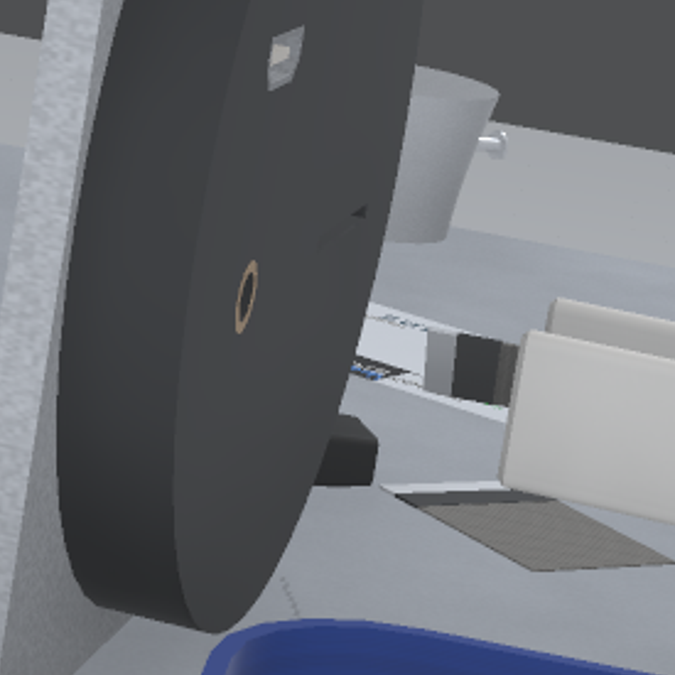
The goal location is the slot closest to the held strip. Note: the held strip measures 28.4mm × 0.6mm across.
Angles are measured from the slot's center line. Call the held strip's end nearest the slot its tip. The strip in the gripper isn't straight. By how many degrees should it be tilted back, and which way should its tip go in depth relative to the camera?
7°, tip away from the camera

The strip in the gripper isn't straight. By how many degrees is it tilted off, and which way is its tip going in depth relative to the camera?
7°, tip toward the camera

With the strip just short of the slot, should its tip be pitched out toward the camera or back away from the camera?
Back away from the camera

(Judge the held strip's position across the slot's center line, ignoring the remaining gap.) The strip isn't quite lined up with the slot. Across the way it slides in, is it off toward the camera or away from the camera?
away

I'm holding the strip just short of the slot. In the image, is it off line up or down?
down

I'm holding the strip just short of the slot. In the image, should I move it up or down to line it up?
up
